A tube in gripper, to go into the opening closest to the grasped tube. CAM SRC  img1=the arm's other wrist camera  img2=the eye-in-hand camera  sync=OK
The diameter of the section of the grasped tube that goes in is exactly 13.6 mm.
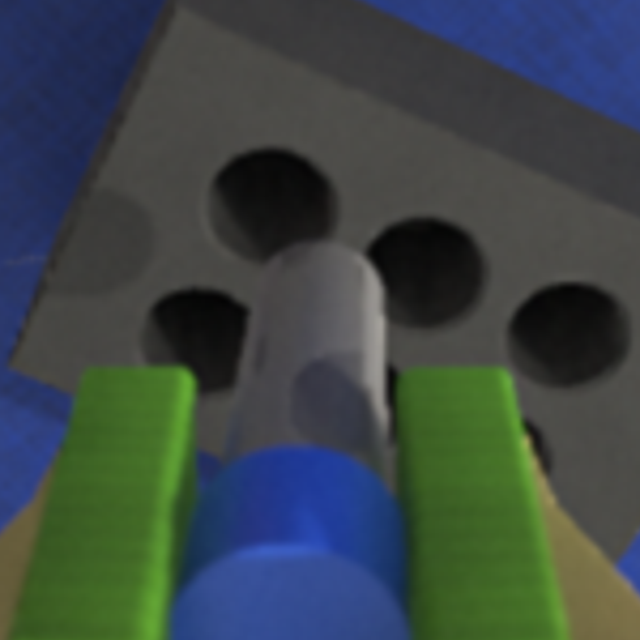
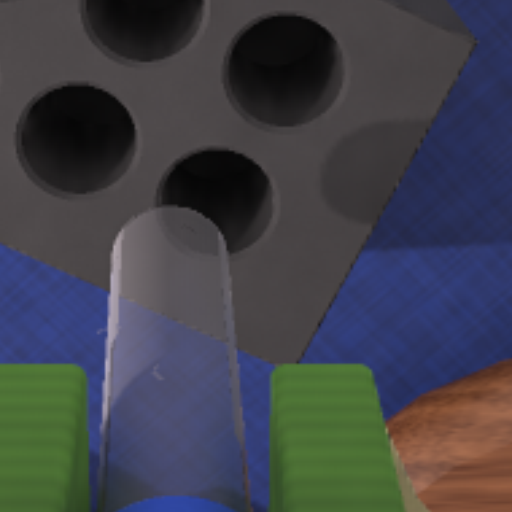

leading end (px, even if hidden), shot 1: [318, 297]
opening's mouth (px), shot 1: [269, 209]
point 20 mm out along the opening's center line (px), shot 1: [263, 284]
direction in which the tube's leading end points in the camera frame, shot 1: [0.03, -0.17, 0.98]
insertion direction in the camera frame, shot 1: [0.00, -0.28, 0.96]
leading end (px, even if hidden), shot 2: [169, 253]
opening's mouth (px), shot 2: [217, 205]
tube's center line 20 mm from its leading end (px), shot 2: [171, 348]
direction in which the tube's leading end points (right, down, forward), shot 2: [-0.03, -0.36, 0.93]
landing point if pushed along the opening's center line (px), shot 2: [173, 193]
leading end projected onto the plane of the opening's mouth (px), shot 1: [319, 222]

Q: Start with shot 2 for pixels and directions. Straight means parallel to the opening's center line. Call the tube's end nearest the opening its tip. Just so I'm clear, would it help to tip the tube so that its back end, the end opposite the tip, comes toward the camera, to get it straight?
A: Yes

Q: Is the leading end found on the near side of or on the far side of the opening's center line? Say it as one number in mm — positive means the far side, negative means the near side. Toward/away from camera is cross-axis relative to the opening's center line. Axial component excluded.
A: -2

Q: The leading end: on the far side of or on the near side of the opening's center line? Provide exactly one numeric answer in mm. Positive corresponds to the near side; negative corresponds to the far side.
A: 2

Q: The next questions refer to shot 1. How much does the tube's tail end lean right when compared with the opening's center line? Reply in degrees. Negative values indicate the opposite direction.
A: -1.9

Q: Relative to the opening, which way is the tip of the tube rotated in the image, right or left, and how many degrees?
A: Right, 1.9 degrees
